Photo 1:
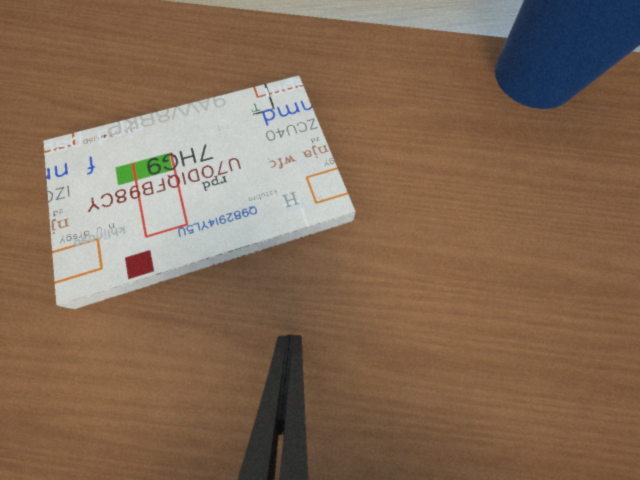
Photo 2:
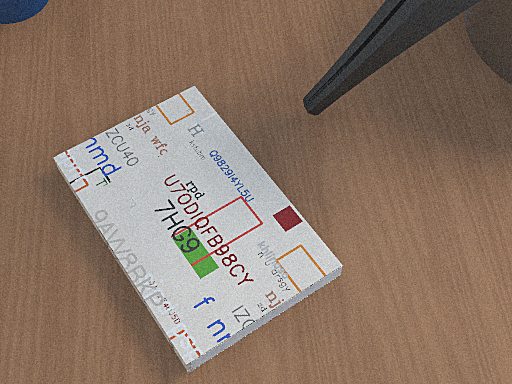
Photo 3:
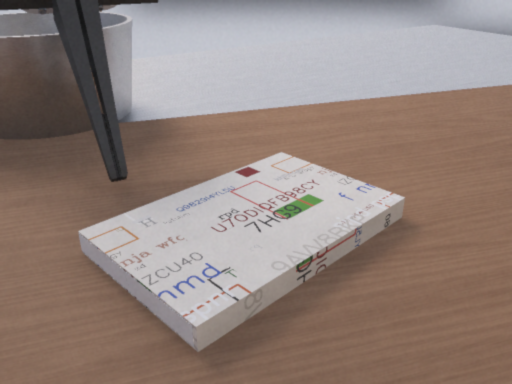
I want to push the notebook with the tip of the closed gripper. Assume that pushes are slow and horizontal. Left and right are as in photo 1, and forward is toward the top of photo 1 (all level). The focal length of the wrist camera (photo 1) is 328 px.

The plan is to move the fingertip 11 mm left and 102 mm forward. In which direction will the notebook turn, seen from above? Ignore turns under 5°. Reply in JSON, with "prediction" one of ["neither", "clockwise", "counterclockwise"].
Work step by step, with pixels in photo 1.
The push goes from [290, 340] to [274, 127].
In photo 1, it goes mostly up.
The center of mass is at [198, 180].
The push's line passes right of the center of mass.
Pushing up, right of the center of mass, turns it counterclockwise.
Answer: {"prediction": "counterclockwise"}
